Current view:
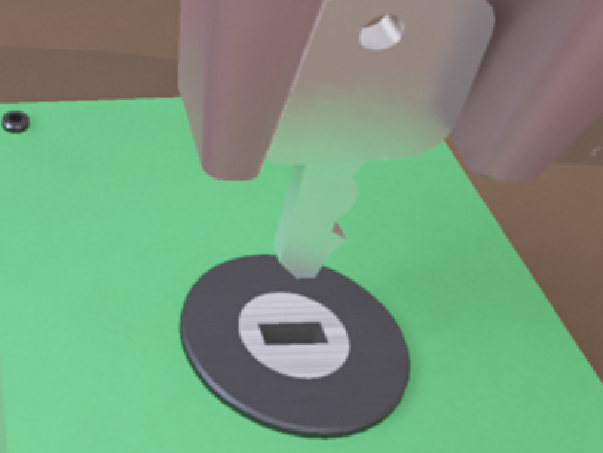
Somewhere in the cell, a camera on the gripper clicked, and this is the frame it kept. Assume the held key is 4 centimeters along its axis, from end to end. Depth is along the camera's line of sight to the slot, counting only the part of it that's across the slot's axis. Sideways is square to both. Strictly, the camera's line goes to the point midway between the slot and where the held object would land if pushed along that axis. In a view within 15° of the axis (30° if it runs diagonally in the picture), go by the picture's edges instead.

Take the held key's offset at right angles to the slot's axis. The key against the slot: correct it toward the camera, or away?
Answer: toward the camera
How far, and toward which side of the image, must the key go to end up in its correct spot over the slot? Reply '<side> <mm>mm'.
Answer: right 1.3mm
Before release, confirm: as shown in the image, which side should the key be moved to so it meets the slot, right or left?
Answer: Right
